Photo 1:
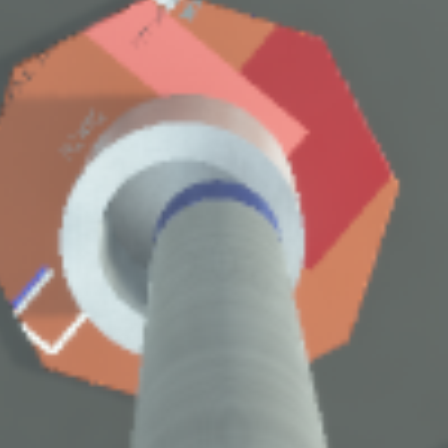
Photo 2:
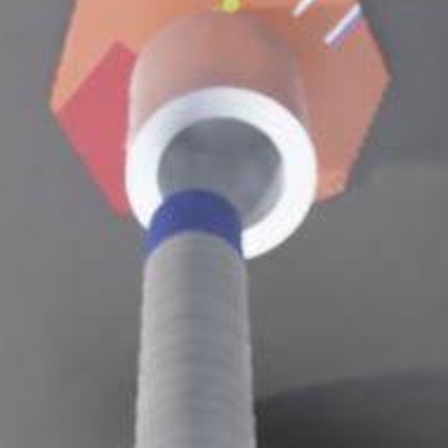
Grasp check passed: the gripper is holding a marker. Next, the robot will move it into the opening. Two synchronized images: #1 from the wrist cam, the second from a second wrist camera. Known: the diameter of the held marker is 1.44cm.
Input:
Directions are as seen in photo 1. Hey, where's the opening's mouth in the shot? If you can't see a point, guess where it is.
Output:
[182, 243]

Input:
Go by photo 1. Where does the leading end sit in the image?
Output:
[217, 241]

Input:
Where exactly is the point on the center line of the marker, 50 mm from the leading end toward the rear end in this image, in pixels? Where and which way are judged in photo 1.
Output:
[222, 343]

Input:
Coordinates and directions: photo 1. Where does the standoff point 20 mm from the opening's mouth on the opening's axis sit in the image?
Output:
[179, 276]

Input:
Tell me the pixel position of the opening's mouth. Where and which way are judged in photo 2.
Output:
[221, 178]

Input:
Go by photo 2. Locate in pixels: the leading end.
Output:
[195, 229]

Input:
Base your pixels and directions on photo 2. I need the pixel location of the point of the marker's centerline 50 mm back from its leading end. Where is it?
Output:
[195, 433]

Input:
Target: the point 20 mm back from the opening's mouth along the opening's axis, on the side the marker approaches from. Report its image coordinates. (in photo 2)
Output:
[225, 244]

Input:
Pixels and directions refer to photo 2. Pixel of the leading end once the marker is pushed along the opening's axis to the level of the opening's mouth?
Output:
[194, 191]

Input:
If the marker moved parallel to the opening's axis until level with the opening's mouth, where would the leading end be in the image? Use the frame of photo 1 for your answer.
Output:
[217, 223]

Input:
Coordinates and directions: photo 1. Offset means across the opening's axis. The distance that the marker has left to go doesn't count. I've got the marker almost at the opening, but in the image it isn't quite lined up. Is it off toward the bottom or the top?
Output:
top

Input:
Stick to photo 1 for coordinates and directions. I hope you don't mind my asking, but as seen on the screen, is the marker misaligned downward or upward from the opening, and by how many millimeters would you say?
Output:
Upward, 2.4 mm
